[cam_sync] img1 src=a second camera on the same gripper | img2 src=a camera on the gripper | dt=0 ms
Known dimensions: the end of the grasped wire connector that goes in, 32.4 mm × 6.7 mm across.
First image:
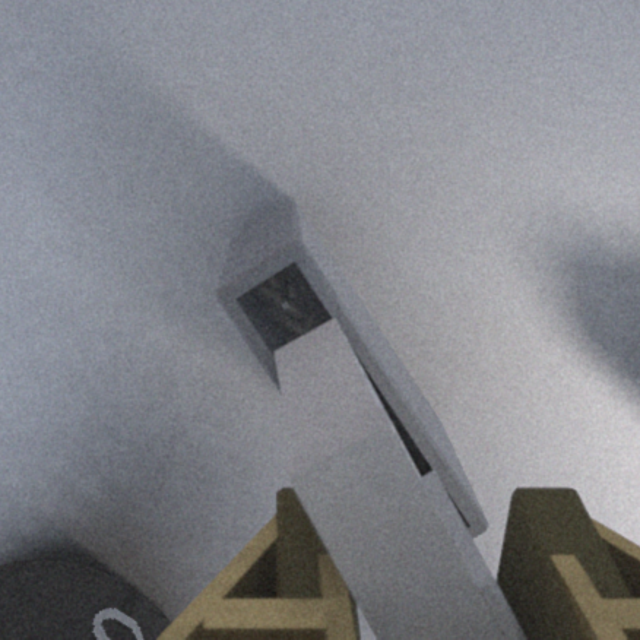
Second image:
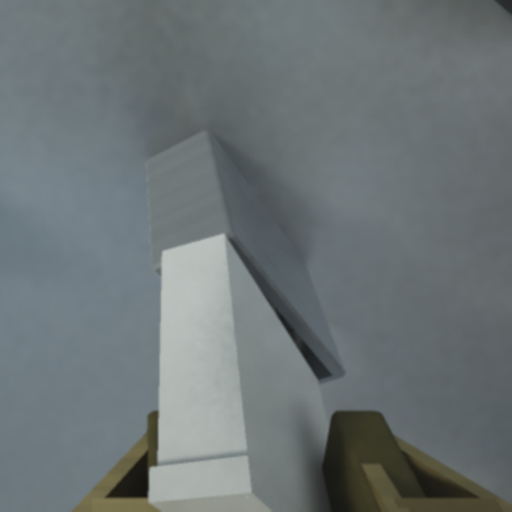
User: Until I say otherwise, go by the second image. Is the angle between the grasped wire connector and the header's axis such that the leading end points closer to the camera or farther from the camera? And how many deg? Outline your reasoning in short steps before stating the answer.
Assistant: Leading end at x=249, y=321
10 mm back along its center line: x=262, y=414
If it were straight, that would be at x=270, y=413
The difference has a component of 1.0 px farther from the camera
At about 4.59 px/mm, that's 1.0 / 4.59 = 0.2 mm
Its tail end leans asin(0.2 / 10) = 1° that way, so its leading end points closer to the camera
Answer: 1 degree closer

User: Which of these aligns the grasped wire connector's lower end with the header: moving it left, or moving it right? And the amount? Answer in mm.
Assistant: 1.1 mm right

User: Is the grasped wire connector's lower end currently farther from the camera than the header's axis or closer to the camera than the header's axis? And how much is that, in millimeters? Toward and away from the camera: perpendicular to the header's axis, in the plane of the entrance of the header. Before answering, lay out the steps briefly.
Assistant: The second image: leading end at x=249, y=321, header at x=260, y=329
The first image: leading end at x=381, y=475, header at x=354, y=413
Let g be the gap along the axis, d the offset away from the second image's camera, and s the offset to the right in the second image
s ≈ -1.1 mm
In the second image it looks -1.1 mm out along the axis: 0.86 g + 0.5 d = -1.1
In the first image it looks 5.8 mm out along the axis: 0.51 g - 0.86 d + 0.04 s = 5.8
Solving: g = 2.0 mm, d = -5.6 mm
Answer: 5.6 mm closer

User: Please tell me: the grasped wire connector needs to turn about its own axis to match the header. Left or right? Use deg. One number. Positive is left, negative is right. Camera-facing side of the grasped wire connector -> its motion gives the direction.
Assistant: 5
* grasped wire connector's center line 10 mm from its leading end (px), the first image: x=411, y=550
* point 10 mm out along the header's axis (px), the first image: x=368, y=478
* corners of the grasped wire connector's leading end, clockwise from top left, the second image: x=162, y=248, x=223, y=231, x=317, y=377, x=268, y=385
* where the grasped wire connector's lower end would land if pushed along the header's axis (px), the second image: x=246, y=305
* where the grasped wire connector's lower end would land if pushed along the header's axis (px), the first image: x=378, y=462
